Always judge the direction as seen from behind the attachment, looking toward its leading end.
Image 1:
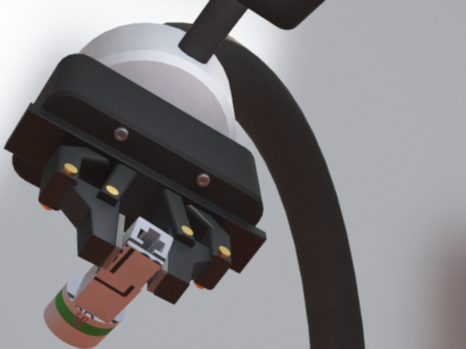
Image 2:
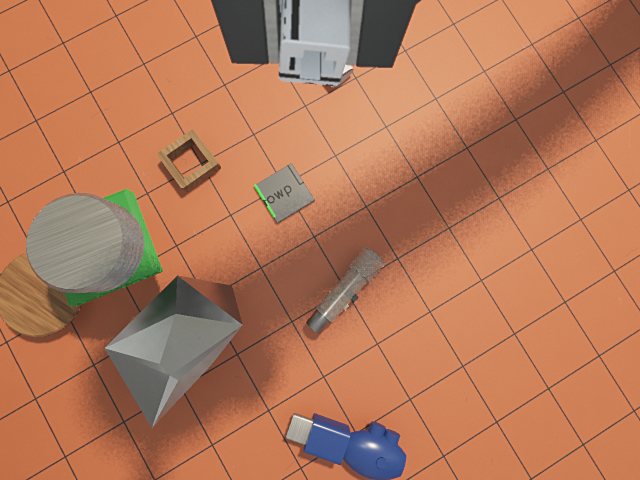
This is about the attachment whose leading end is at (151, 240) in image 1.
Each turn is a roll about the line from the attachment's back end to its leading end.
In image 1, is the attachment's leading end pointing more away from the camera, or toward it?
Toward

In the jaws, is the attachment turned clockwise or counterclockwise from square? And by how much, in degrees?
Counterclockwise, 6°

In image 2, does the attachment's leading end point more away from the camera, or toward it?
Toward
